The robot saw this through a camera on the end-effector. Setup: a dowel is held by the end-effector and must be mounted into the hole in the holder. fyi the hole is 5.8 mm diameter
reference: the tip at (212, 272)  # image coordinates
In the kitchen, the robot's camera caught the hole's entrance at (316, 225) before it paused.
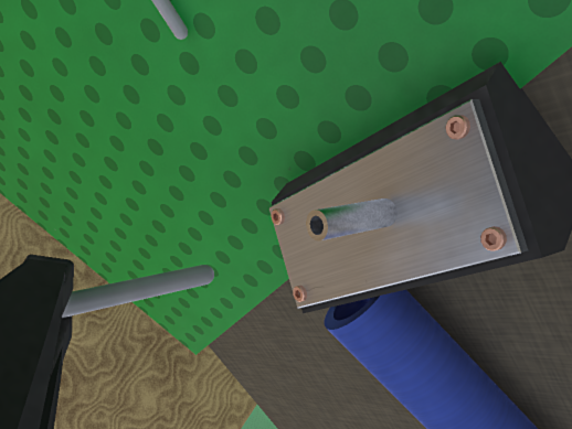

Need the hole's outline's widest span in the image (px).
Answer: 20
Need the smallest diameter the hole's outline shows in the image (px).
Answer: 13
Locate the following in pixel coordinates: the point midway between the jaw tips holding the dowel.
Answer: (50, 298)
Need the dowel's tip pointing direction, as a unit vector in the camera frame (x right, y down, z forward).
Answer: [0.82, -0.18, 0.55]
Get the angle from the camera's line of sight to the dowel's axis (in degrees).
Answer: 59
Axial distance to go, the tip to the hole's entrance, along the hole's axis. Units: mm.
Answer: 34.9 mm
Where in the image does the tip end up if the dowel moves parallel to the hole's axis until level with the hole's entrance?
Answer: (309, 251)
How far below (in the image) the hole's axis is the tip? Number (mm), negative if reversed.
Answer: 7.1
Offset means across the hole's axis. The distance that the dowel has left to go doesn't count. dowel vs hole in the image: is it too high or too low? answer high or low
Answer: low
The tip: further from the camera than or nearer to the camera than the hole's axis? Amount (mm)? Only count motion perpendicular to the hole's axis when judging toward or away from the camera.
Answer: 5.2 mm further
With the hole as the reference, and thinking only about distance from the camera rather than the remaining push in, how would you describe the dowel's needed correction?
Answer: Closer to the camera
